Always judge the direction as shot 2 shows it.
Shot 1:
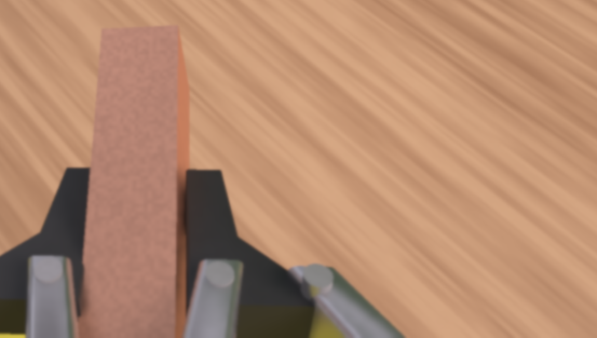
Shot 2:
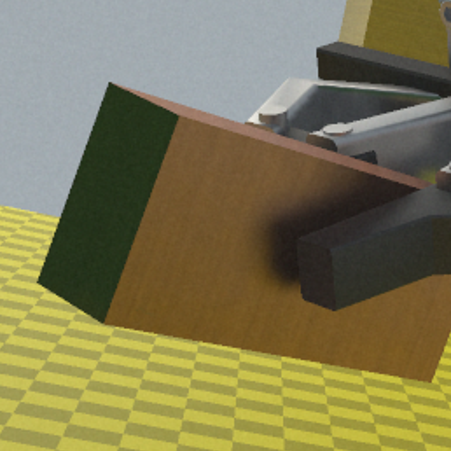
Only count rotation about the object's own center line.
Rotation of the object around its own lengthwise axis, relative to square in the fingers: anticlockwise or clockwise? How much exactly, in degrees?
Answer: Clockwise, 6°
